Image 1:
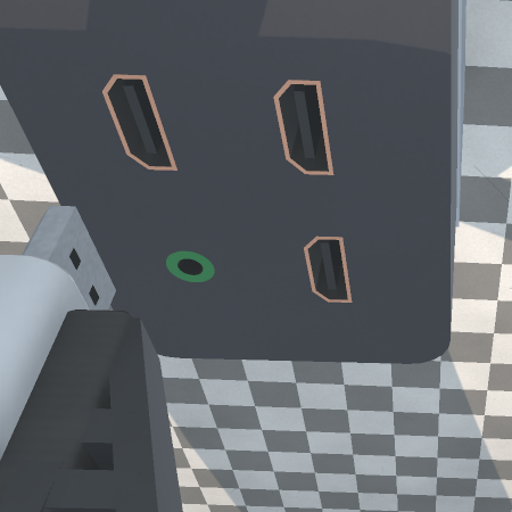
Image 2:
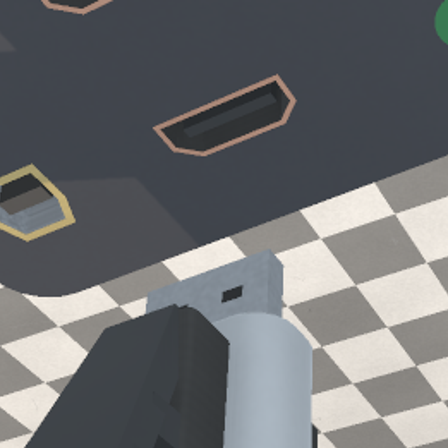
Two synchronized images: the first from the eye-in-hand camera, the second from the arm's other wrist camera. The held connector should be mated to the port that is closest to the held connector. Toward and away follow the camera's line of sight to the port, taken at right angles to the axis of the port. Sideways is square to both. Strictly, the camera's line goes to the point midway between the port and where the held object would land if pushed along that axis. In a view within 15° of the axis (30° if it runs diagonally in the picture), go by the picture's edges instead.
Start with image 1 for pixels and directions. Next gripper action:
It's lined up and straight, so slide it straight in.
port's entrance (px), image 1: (138, 124)
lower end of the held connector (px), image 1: (77, 248)
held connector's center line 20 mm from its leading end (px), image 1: (5, 399)
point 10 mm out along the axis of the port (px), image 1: (114, 175)
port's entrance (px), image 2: (229, 120)
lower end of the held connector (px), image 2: (219, 282)
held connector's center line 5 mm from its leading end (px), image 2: (216, 322)
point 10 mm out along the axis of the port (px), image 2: (224, 188)
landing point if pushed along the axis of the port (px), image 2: (230, 122)
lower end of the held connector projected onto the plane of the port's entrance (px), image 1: (136, 124)
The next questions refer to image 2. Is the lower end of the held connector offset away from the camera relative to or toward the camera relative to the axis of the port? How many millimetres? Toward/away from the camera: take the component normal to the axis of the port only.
away, 0.2 mm
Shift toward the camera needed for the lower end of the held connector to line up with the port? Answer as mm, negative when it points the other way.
0.2
